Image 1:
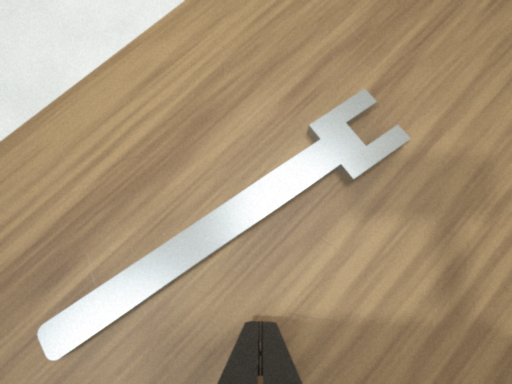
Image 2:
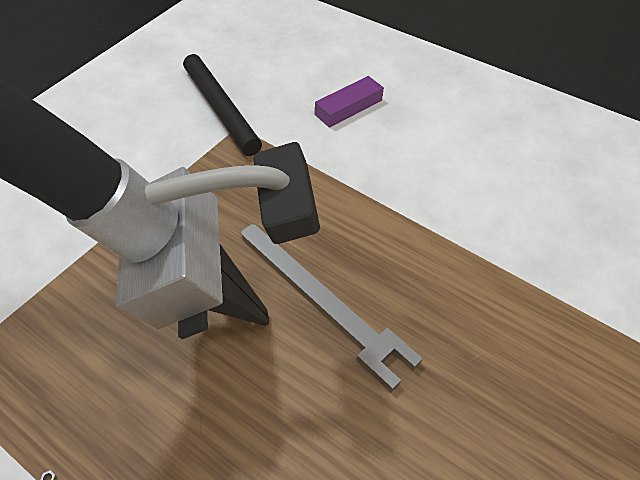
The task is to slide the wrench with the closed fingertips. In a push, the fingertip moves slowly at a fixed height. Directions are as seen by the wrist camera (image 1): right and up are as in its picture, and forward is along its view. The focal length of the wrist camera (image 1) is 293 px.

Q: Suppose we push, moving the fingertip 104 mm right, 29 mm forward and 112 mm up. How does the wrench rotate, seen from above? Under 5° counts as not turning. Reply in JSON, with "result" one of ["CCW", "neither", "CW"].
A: {"result": "neither"}
